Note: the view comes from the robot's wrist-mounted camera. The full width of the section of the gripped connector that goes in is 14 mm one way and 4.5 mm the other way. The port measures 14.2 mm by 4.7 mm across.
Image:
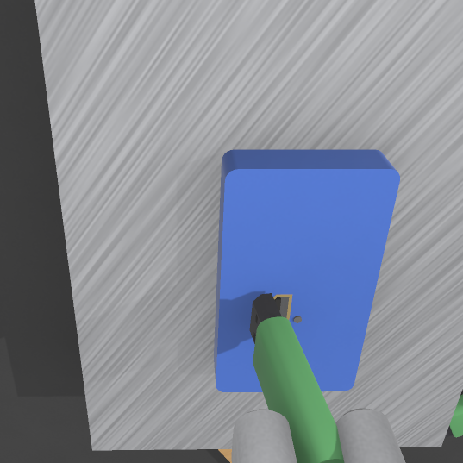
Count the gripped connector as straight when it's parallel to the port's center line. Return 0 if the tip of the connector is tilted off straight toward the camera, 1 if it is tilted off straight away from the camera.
0

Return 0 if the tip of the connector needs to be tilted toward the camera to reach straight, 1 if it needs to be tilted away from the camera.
1

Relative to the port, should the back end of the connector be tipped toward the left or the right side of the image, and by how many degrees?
Toward the left side, 8 degrees

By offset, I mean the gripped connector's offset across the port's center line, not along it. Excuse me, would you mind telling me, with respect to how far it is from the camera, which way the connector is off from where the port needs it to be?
Too near the camera

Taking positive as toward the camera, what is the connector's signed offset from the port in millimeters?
+3.5 mm

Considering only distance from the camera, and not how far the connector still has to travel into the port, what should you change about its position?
Move it farther from the camera

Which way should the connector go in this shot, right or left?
It should go right.
